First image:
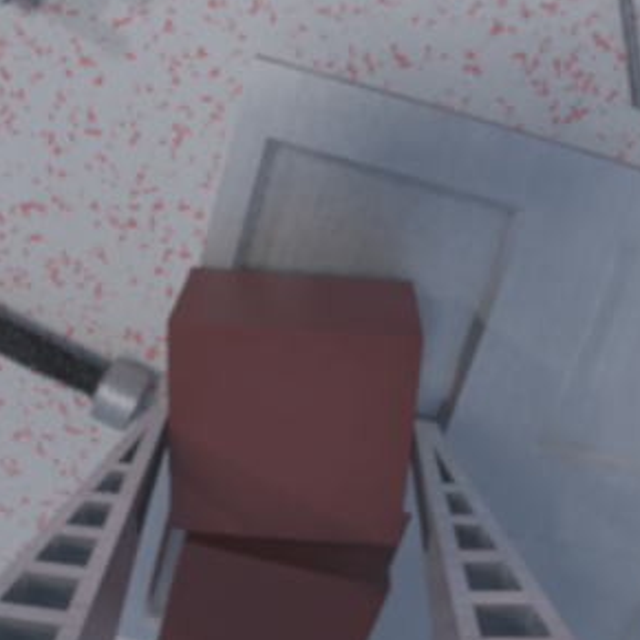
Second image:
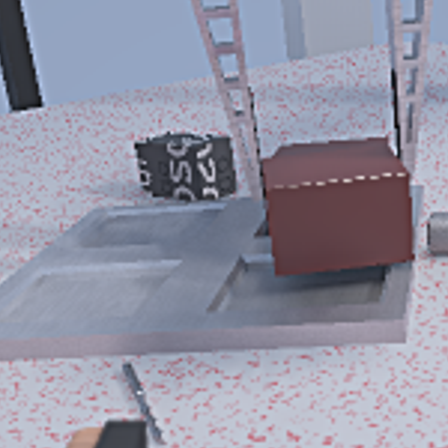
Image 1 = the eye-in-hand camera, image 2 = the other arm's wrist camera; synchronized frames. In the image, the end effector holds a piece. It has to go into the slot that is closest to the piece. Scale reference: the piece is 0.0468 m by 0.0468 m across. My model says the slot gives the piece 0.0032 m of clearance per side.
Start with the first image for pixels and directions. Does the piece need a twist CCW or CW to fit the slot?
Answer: It needs a 12.4° twist CW.
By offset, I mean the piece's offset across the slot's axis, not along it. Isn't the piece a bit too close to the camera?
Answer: No
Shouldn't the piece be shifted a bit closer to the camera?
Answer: Yes
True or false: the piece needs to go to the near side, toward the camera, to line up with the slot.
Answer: True
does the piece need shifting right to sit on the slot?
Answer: yes
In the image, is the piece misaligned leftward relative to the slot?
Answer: Yes
